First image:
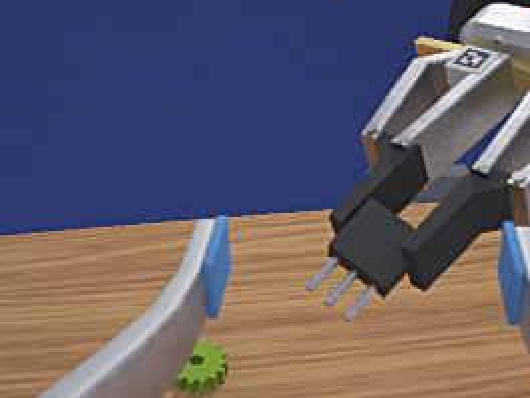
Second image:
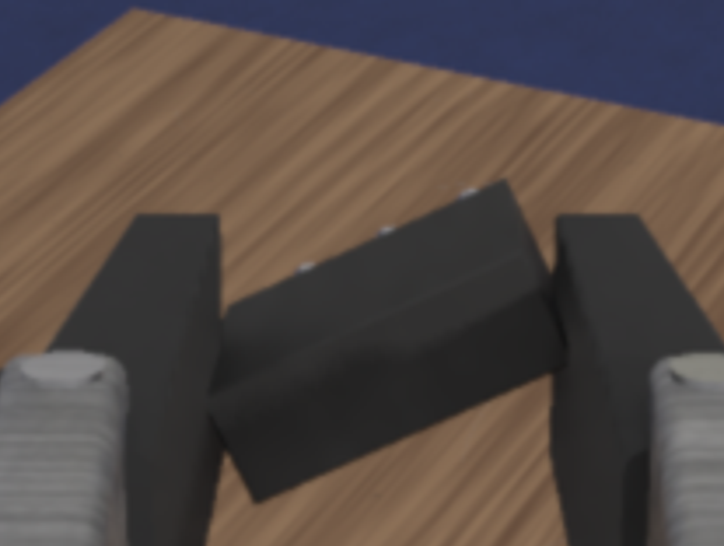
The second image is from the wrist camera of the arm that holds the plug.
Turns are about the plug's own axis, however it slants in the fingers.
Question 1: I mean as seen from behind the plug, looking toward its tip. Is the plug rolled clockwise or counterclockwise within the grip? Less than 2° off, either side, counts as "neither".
Counterclockwise
